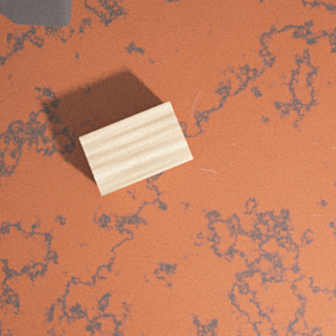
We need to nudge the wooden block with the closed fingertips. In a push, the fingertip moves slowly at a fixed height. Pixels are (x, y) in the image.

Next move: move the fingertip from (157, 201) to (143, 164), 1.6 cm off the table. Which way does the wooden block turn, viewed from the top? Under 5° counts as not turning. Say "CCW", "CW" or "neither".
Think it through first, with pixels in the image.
In the image, it goes mostly up.
The center of mass is at (136, 148).
The push's line passes through the center of mass.
Pushing up, through the center of mass, slides it with almost no turn.
Answer: neither
